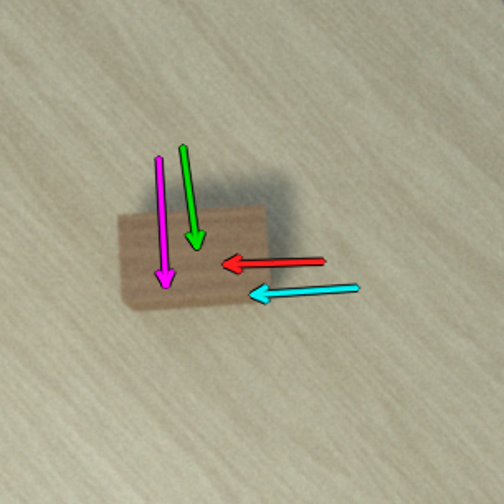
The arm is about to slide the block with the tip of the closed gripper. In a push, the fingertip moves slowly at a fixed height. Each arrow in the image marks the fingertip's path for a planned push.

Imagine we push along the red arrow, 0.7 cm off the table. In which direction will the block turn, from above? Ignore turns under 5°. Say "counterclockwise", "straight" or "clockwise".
straight
